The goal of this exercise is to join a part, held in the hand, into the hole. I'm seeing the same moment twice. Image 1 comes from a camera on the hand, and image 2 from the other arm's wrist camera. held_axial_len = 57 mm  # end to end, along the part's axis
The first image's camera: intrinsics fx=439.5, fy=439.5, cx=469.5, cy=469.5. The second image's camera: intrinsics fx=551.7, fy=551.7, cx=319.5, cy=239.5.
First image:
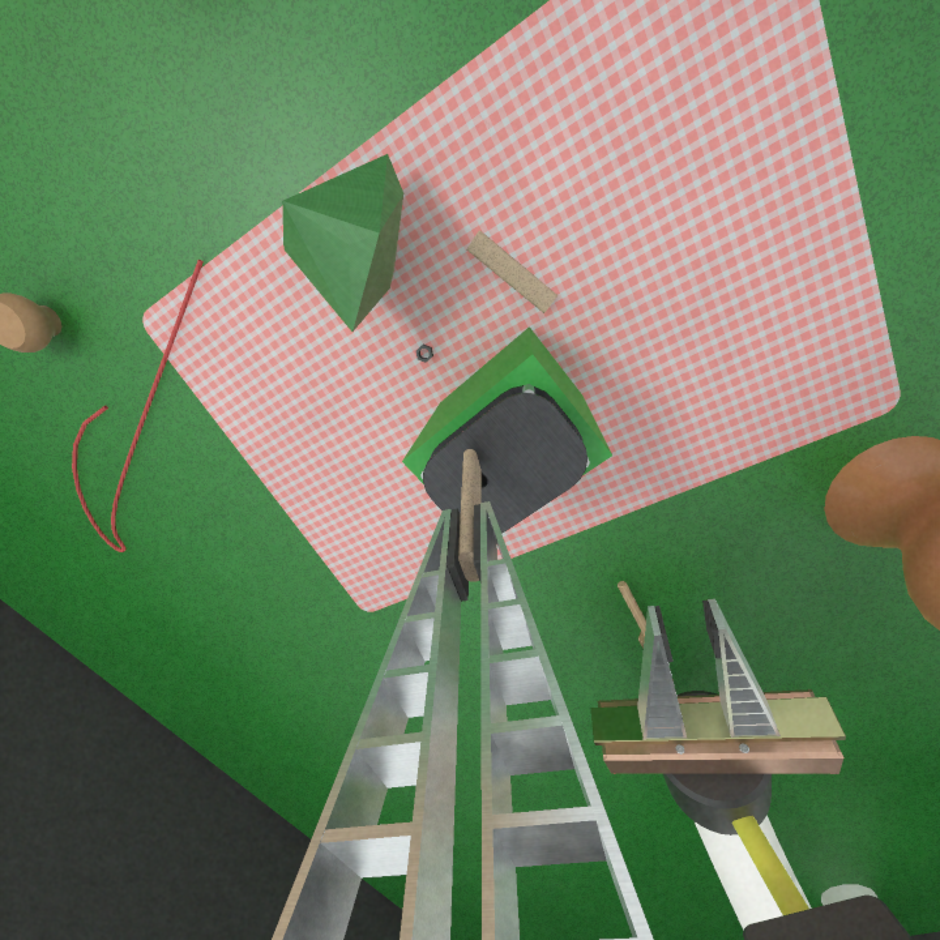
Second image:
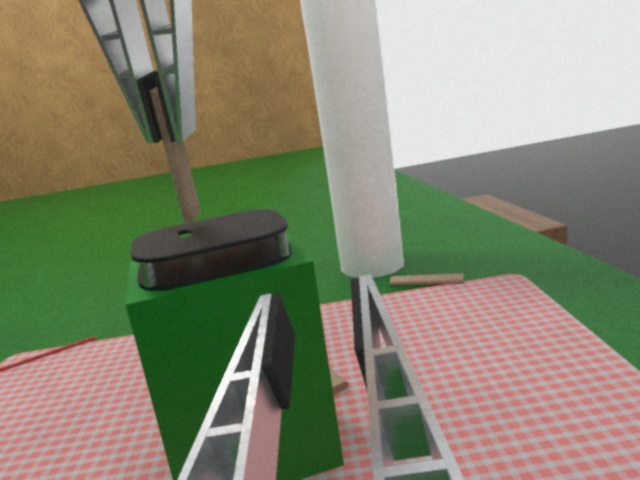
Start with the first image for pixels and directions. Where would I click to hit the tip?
[472, 462]
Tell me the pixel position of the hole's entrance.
[475, 476]
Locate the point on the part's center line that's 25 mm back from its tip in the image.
[471, 499]
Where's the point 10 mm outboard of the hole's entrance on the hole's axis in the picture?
[473, 486]
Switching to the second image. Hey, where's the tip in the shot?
[192, 216]
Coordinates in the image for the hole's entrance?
[184, 233]
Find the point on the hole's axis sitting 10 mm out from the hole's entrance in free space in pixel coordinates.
[179, 211]
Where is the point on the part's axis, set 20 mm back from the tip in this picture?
[181, 174]
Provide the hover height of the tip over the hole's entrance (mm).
5.2
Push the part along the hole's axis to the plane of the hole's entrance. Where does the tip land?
[194, 227]
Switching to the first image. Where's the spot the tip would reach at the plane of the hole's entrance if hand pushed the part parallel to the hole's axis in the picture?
[473, 457]
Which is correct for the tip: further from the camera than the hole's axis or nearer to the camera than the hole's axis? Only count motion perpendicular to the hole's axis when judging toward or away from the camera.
Nearer
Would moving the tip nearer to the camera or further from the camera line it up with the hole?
Further
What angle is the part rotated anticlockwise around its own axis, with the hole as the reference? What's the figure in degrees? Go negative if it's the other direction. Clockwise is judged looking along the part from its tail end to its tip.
-27
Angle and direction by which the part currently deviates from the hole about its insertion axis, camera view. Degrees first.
27° clockwise
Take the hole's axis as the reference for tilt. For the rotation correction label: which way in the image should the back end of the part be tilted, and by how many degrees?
Left, 7°
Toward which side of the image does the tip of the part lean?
Left
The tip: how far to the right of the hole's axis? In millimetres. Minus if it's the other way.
-2.6
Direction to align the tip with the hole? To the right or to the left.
Right
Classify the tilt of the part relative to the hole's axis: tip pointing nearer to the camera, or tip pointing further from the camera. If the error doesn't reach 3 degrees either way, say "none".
Nearer
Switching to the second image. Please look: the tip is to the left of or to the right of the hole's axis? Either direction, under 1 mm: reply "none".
Right
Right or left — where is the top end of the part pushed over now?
It is pushed over to the left.
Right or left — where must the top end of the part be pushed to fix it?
It must be pushed to the right.
